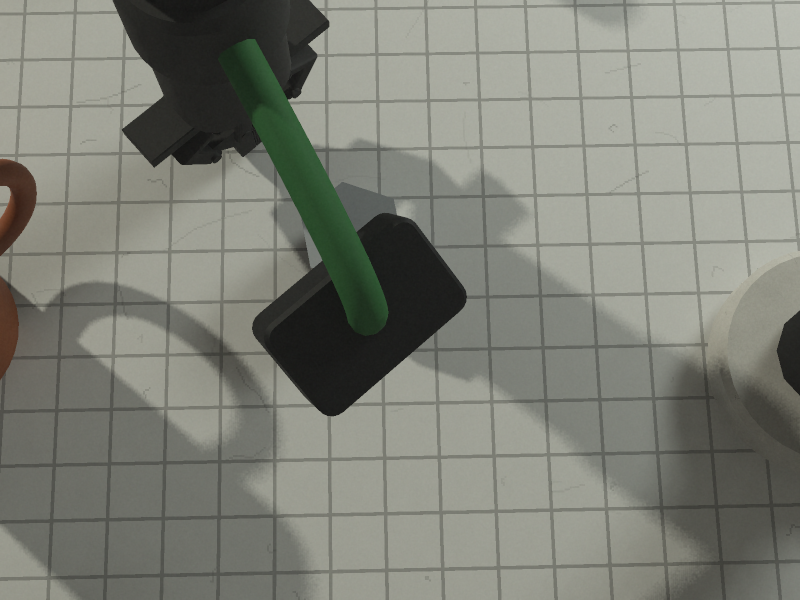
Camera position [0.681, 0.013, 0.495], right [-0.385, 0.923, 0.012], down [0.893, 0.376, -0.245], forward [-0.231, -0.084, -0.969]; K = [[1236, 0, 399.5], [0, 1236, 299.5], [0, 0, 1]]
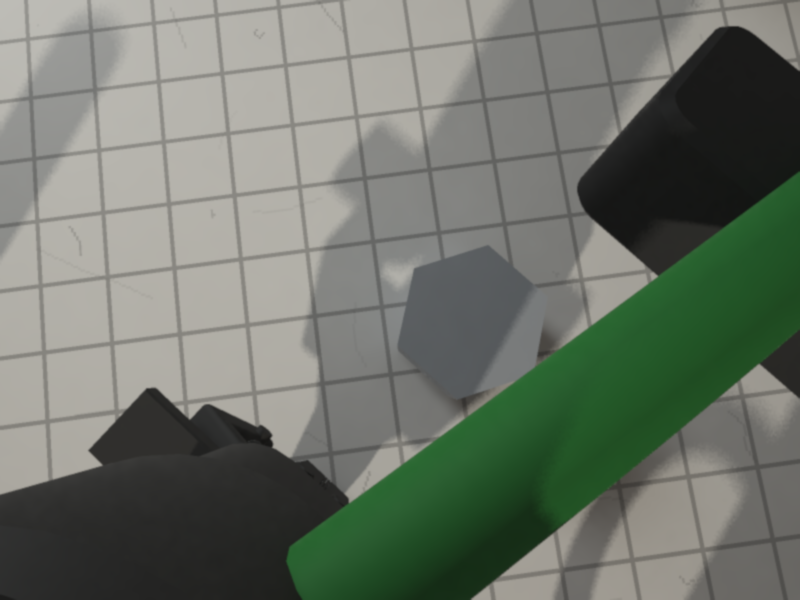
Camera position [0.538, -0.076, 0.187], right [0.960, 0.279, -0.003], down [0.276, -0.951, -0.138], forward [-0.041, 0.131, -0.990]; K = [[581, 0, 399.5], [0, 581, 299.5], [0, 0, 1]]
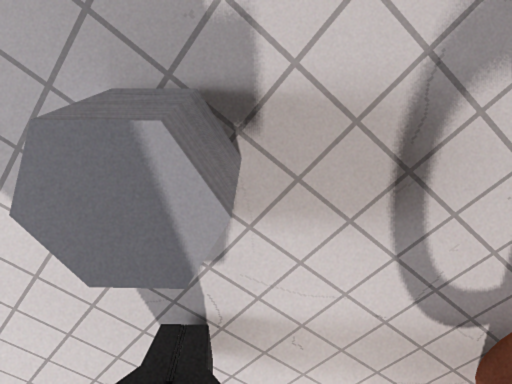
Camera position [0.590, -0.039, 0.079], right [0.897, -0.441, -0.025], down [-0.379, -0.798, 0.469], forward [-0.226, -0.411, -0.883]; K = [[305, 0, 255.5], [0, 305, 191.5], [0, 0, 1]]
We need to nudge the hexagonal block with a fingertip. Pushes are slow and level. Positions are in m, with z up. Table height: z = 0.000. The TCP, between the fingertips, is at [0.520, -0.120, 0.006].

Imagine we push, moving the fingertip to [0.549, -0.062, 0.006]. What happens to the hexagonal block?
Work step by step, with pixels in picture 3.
The push goes from [187, 343] to [163, 191].
In picture 3, it goes mostly up.
The center of mass is at [146, 181]. Projected to the push's height, it's at [158, 165].
The push's line passes through the center of mass.
Pushing up, through the center of mass, slides it with almost no turn.
Answer: It slides along with almost no turn.
